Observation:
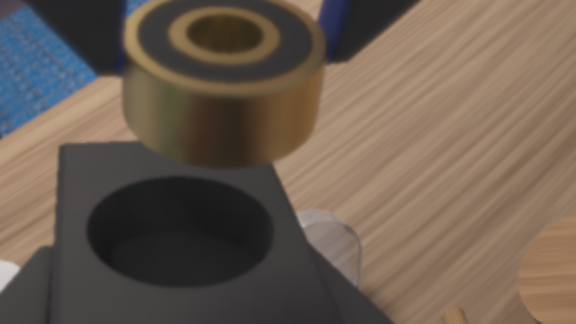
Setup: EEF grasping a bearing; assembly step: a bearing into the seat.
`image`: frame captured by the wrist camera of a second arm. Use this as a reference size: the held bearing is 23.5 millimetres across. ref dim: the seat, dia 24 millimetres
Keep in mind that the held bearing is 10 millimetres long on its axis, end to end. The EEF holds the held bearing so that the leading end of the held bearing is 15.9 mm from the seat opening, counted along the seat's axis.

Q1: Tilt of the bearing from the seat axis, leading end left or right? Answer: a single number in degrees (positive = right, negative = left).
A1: -1

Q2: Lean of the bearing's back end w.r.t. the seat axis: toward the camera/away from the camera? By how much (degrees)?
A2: toward, 10 deg

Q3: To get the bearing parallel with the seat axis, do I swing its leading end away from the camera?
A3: no

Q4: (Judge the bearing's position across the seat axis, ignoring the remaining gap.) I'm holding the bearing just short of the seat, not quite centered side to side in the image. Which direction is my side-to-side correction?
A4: Leftward.

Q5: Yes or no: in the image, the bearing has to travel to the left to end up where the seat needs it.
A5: Yes

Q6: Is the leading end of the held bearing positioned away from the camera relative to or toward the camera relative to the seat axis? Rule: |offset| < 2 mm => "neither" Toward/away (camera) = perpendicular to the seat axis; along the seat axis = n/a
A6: away

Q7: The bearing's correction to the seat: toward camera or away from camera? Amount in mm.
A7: Toward camera, 3.2 mm.

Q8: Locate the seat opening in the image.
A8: (180, 226)

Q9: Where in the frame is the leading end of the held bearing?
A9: (220, 104)

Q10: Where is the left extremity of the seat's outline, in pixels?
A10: (87, 221)

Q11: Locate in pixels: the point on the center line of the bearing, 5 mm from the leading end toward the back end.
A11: (222, 69)

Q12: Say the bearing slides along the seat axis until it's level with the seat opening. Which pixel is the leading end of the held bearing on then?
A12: (214, 213)
